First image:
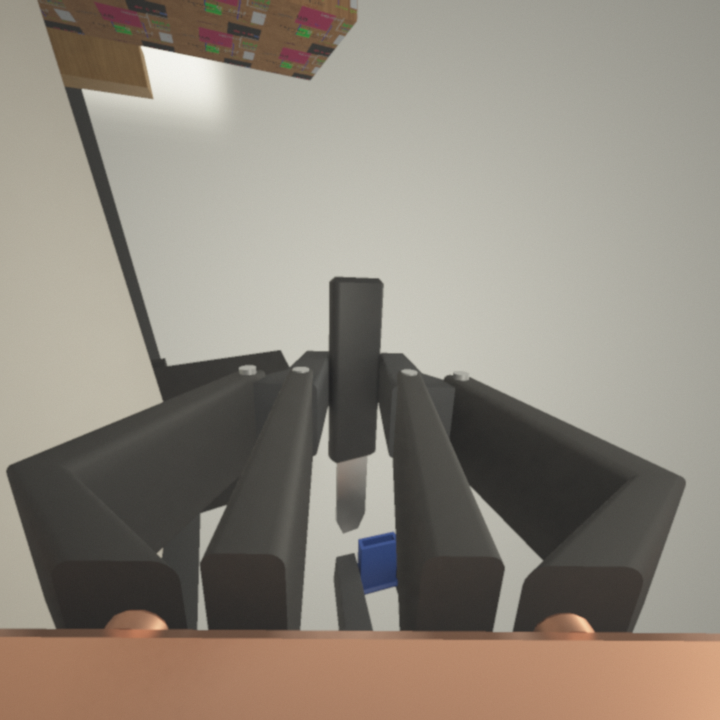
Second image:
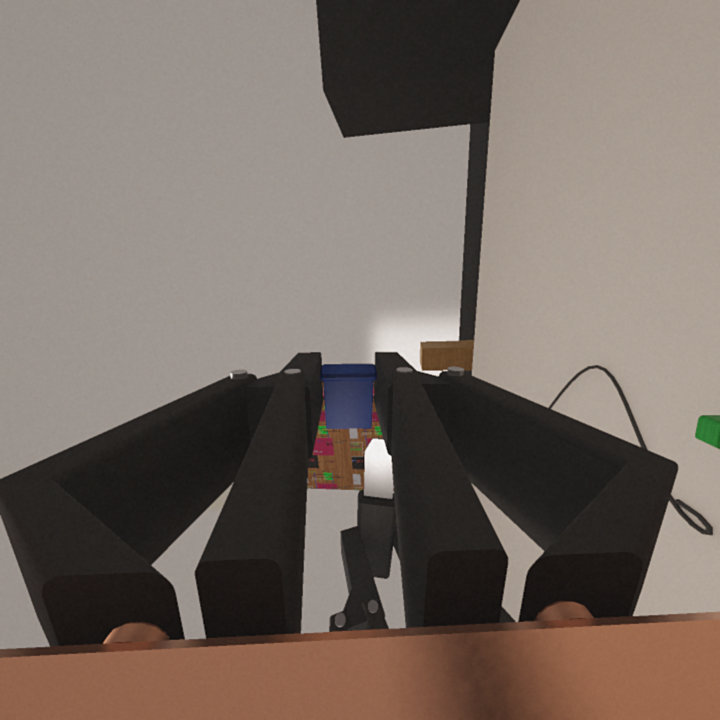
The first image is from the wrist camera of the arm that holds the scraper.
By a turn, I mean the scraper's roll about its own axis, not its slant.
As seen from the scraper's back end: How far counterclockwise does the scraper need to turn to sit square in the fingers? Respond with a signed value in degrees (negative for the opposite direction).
-25
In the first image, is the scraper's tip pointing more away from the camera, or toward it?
Away
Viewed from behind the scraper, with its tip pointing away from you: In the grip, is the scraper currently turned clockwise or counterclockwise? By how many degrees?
Counterclockwise, 25°
